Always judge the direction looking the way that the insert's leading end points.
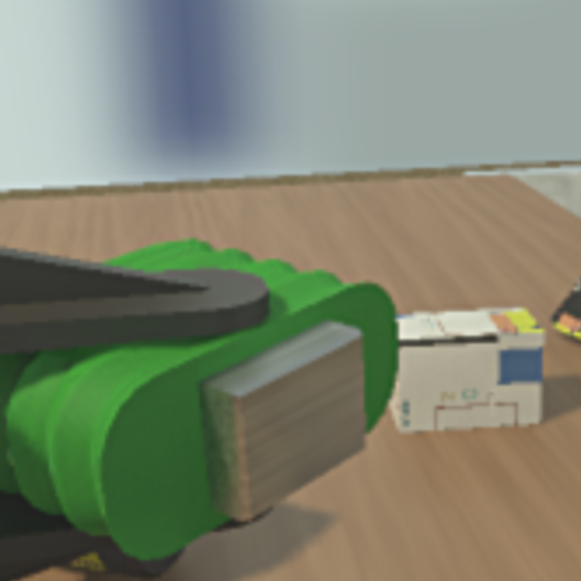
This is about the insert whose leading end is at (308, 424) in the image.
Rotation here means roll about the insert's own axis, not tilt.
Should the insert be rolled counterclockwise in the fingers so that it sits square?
yes
